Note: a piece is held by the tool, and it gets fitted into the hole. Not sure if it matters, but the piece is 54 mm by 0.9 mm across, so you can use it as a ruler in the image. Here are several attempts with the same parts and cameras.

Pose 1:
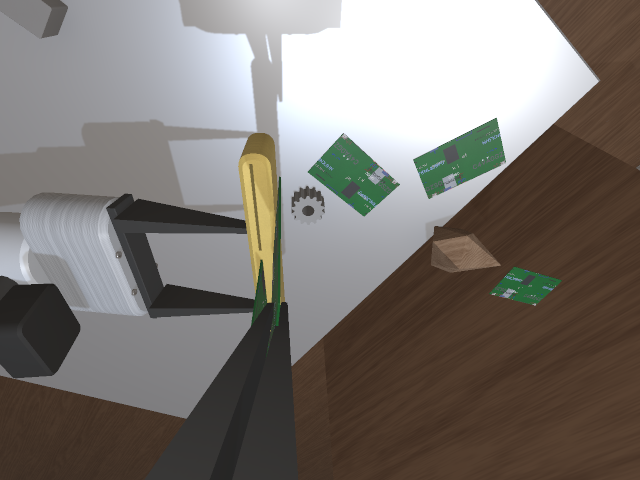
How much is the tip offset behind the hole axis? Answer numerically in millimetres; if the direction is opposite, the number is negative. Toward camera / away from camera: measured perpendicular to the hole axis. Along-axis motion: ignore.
2.1

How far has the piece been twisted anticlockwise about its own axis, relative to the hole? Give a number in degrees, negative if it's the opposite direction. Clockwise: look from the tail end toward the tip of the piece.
-7.3

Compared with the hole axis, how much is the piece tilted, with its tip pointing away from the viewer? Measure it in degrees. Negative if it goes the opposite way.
-2.7
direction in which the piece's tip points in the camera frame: [-0.10, -0.62, 0.78]
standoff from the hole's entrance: 2.7 mm

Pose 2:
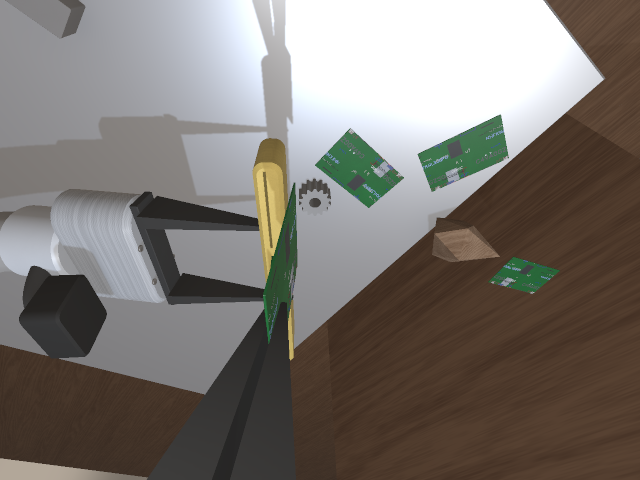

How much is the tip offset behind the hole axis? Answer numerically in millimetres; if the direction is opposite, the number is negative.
-3.4

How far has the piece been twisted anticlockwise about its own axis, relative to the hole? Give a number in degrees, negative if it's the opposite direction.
0.0

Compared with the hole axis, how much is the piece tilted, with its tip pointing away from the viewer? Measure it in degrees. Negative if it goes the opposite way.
3.8
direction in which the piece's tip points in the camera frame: [0.04, -0.56, 0.82]
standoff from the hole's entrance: 15.7 mm
